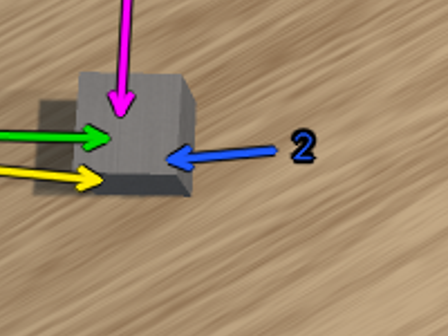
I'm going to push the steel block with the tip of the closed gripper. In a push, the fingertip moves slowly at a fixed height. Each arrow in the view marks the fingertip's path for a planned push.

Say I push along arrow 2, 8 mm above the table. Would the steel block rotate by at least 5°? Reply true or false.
true
